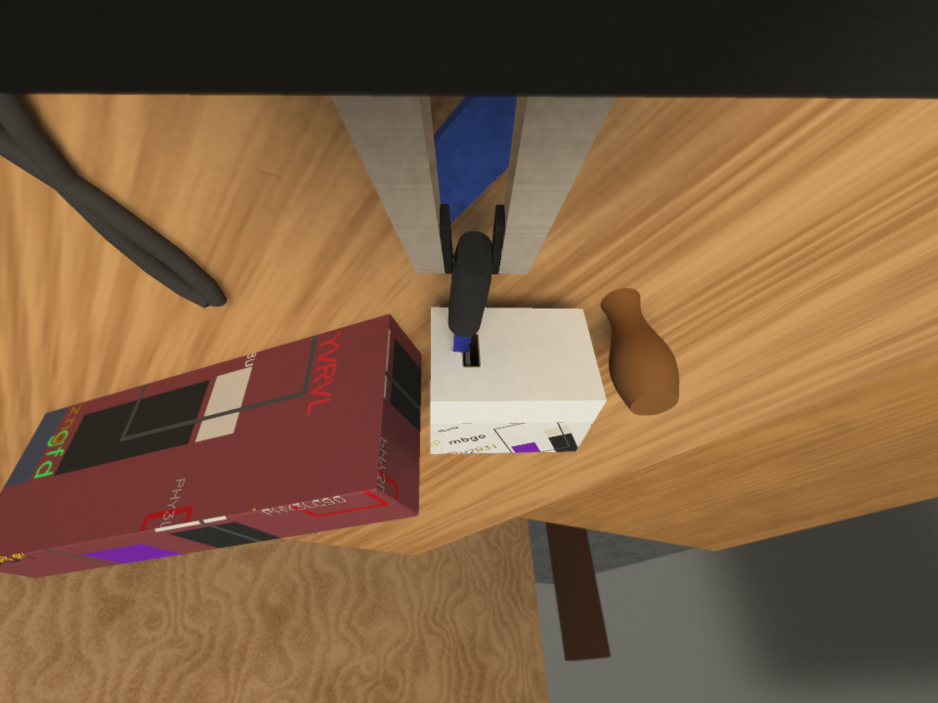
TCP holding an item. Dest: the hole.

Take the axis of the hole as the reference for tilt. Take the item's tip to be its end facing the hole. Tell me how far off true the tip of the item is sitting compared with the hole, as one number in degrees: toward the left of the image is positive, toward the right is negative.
2°

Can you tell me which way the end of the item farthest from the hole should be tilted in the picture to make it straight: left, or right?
Left

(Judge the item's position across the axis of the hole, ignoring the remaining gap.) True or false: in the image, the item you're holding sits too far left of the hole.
True

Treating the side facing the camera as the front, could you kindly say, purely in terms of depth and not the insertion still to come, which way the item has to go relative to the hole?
Toward the front

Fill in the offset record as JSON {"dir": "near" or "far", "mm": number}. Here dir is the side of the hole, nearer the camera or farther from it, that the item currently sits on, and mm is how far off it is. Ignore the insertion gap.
{"dir": "far", "mm": 3.7}

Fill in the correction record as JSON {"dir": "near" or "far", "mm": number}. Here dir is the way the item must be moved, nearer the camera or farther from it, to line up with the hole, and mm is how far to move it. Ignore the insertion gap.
{"dir": "near", "mm": 3.7}

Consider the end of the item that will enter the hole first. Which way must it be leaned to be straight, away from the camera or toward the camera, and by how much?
Toward the camera, 12°

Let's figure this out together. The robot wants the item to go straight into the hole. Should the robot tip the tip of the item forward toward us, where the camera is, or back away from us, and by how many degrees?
Forward toward us, 12 degrees.

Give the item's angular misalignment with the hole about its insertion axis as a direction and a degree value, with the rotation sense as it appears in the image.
clockwise 3 deg

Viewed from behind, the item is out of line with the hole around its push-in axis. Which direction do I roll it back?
Counterclockwise
